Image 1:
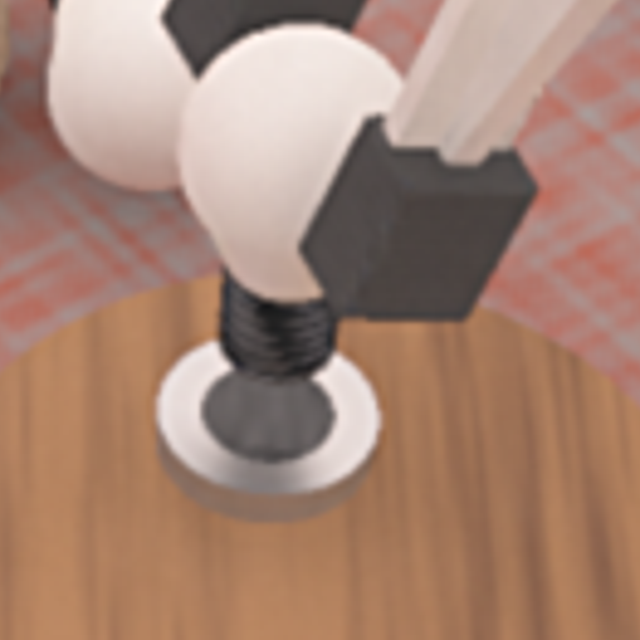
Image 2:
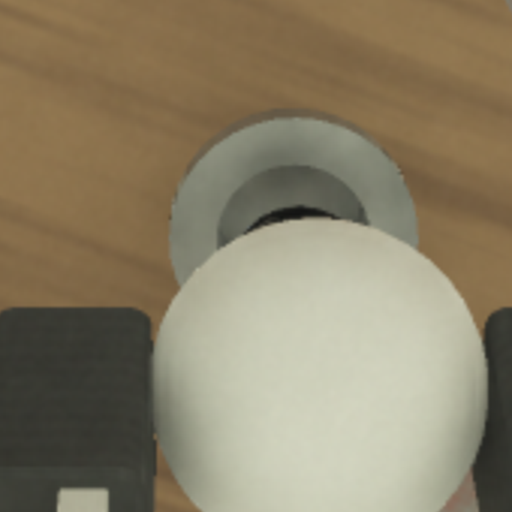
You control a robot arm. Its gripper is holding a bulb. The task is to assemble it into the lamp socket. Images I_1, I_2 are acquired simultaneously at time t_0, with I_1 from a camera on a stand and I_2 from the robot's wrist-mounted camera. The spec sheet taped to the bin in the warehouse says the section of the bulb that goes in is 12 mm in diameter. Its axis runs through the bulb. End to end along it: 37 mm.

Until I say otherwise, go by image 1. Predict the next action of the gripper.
It's lined up and straight, so push it straight in.
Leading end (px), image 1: [276, 343]
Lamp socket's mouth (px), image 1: [268, 412]
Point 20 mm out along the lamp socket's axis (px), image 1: [285, 268]
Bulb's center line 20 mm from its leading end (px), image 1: [294, 194]
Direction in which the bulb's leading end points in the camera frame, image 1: [-0.01, 0.60, 0.80]
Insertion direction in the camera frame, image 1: [-0.01, 0.60, 0.80]
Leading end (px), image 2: [298, 272]
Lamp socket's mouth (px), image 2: [293, 239]
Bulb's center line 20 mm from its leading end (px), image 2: [312, 356]
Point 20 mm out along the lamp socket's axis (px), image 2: [305, 312]
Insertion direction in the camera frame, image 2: [0.02, -0.24, 0.97]
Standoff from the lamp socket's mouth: 9.8 mm
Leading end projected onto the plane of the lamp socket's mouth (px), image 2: [293, 239]
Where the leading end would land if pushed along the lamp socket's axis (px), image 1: [268, 412]
